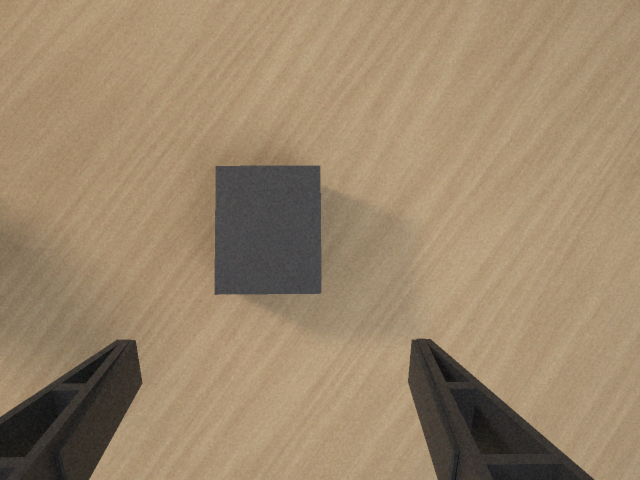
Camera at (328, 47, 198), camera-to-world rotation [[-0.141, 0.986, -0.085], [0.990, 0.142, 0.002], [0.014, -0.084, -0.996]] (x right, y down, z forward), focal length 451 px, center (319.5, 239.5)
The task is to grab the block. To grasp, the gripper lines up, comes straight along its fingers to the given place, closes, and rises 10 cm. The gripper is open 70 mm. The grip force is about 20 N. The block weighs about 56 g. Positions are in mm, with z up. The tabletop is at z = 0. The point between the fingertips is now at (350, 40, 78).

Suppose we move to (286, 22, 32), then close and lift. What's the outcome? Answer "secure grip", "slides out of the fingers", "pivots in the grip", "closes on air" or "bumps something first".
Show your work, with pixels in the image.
Open fingertips: (171, 157) and (358, 158)
Their height above the table: 32 mm
Way in: clear.
The fingers overlap it by 6 mm from their tips.
Width at the pads: 38 mm
Once gripped, the pads press on it head-on.
Weight: about 56 g
Center of mass: (272, 233)
The pads can hold that.
Answer: secure grip
